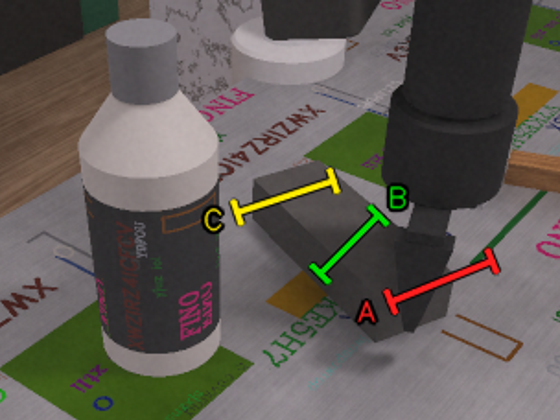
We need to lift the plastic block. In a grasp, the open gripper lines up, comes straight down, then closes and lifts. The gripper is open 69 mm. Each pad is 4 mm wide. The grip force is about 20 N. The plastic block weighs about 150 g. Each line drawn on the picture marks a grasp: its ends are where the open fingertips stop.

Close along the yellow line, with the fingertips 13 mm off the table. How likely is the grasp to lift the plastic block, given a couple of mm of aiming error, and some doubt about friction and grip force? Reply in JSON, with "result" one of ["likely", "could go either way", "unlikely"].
{"result": "likely"}
